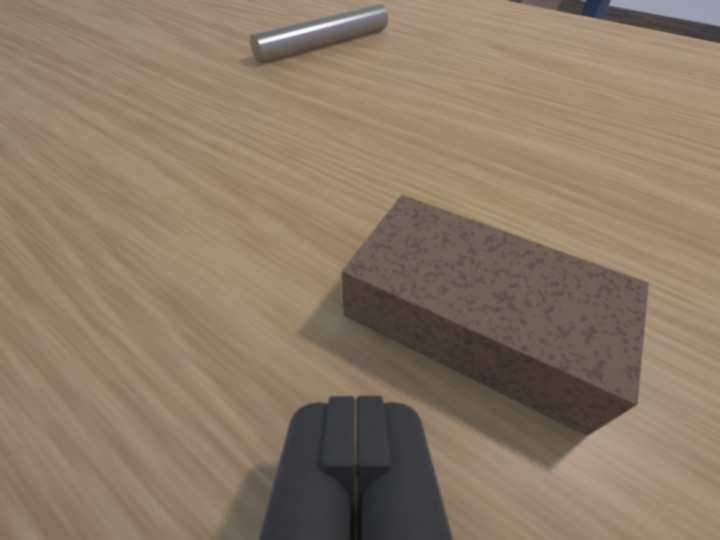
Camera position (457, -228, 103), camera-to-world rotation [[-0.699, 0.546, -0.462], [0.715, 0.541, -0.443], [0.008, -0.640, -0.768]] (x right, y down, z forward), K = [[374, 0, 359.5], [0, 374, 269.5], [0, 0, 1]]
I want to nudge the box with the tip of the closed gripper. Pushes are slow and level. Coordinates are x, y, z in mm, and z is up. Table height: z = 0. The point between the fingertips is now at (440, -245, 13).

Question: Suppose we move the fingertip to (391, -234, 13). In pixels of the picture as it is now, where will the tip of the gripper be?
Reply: (510, 337)

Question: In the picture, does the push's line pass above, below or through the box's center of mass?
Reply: Below it

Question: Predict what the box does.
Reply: It slides, and turns counterclockwise by about 25° (seen from above).

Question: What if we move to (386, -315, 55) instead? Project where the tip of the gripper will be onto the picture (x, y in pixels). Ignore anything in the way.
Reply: (314, 78)

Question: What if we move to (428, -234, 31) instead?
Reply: (439, 416)
